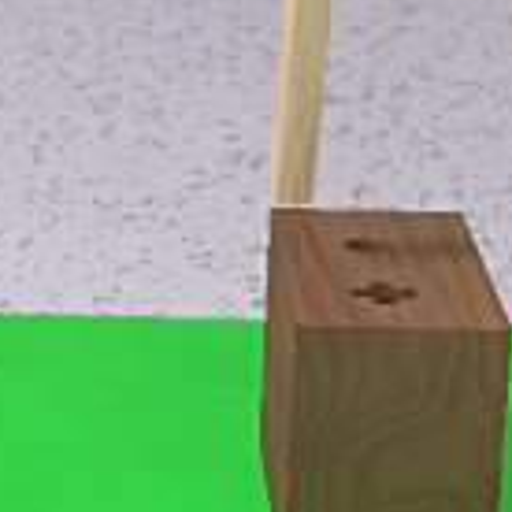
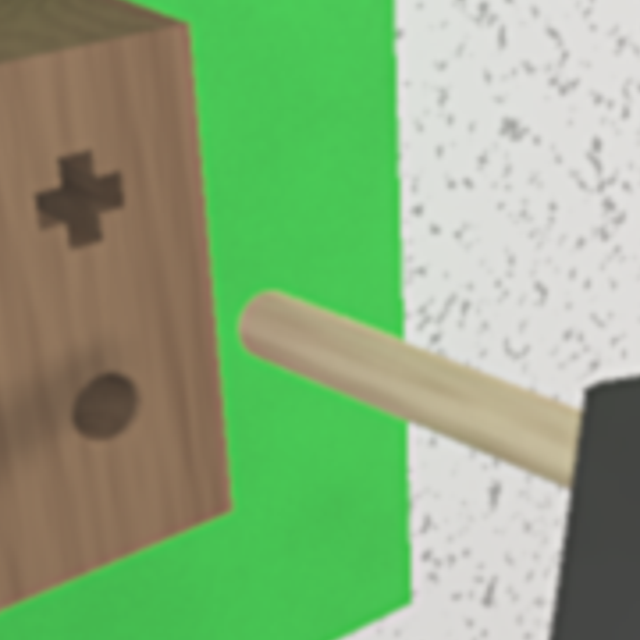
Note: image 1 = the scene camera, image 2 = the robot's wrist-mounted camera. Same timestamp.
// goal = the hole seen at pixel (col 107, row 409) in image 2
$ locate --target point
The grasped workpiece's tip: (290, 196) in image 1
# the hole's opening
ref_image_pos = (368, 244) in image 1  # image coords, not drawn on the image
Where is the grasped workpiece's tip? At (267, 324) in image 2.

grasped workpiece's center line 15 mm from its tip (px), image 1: (301, 86)
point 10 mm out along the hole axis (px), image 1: (373, 171)
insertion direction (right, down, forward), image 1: [-0.03, 0.94, 0.33]
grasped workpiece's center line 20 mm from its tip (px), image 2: (414, 384)
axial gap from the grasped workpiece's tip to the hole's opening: 8.7 mm
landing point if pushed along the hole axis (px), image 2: (207, 293)
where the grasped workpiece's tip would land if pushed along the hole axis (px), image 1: (287, 261)

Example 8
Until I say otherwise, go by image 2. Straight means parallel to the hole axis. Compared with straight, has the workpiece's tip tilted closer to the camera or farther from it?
Farther from the camera.

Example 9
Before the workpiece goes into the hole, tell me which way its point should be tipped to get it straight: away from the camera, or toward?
Toward

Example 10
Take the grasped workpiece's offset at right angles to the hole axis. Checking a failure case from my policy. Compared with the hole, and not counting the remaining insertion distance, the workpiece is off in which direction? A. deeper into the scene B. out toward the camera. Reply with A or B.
A

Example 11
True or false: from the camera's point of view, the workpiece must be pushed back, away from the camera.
False

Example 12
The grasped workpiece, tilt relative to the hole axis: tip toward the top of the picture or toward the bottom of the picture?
down

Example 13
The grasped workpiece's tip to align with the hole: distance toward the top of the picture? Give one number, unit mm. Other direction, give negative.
-13.3
